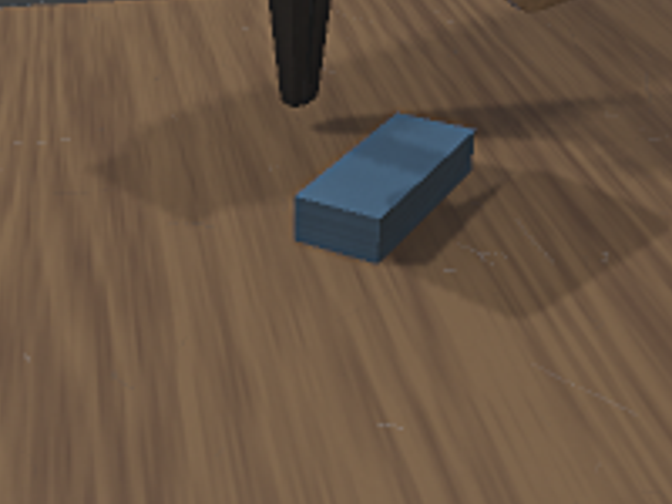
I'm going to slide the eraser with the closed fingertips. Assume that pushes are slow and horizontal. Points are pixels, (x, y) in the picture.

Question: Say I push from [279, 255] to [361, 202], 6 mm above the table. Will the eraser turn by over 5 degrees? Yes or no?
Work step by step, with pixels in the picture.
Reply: In the picture, it goes mostly right.
The center of mass is at [388, 183].
The push's line passes through the center of mass.
Pushing right, through the center of mass, slides it with almost no turn.
Answer: No
